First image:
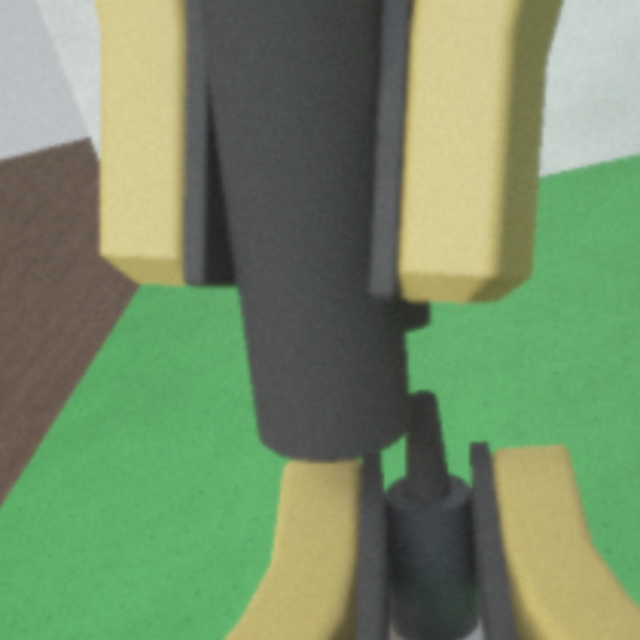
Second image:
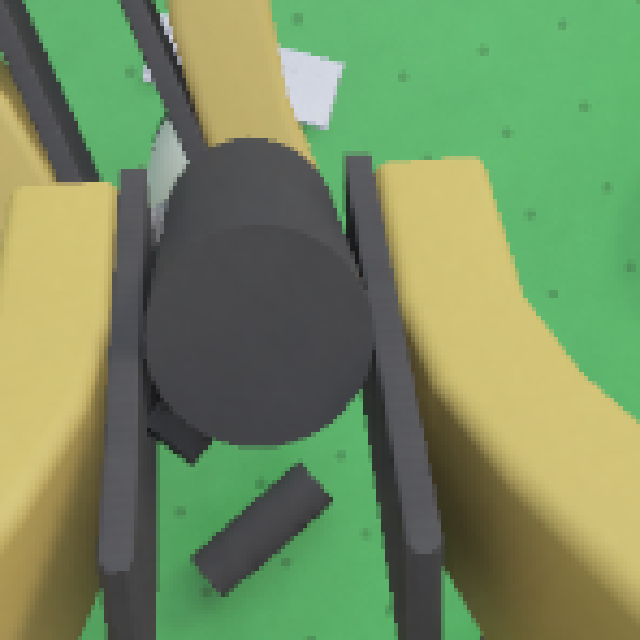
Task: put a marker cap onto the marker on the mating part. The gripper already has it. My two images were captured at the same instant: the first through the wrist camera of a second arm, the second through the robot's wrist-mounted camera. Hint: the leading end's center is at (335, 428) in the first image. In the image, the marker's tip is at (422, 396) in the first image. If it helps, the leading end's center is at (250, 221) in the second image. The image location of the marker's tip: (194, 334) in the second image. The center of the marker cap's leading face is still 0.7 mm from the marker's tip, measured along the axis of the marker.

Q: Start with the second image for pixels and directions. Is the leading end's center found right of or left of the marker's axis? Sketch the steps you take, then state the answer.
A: Leading end at (250, 221), marker at (194, 334)
Gap along the axis ≈ 0.7 mm
Pushed straight on, it lands at (250, 219)
Its miss has a component of 55.7 px right
Scale that way ≈ 12.93 px/mm
Offset = 55.7 / 12.93 = 4.3 mm
Answer: right

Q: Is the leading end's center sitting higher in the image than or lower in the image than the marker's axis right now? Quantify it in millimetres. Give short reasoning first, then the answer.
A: Leading end at (250, 221), marker at (194, 334)
Gap along the axis ≈ 0.7 mm
Pushed straight on, it lands at (250, 219)
Its miss has a component of 114.2 px up in the image
Scale that way ≈ 12.64 px/mm
Offset = 114.2 / 12.64 = 9.0 mm
Answer: higher, 9.0 mm
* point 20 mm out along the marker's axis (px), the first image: (409, 170)
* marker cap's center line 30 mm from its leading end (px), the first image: (297, 53)
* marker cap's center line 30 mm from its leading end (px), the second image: (256, 311)
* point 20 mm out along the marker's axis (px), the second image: (189, 406)
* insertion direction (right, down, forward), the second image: [0.00, -0.21, 0.98]
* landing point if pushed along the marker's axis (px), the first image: (335, 435)
